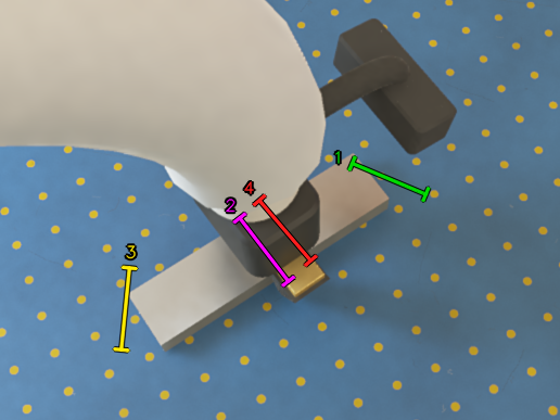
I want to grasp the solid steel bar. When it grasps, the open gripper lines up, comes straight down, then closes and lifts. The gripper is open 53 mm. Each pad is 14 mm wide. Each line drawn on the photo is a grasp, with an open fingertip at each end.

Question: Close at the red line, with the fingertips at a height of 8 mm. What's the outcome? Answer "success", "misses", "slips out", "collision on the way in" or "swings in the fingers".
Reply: success
